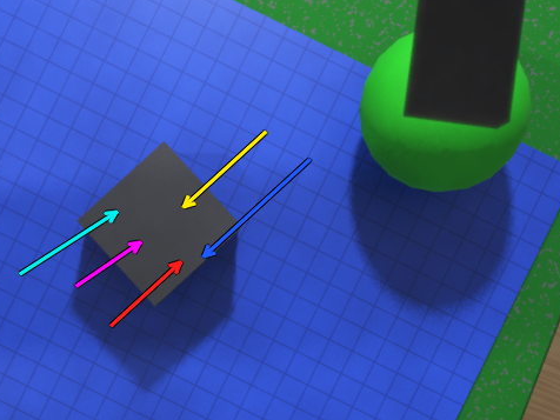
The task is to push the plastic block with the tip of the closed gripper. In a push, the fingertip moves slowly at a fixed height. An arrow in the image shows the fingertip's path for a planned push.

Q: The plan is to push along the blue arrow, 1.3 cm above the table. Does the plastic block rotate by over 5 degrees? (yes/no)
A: yes
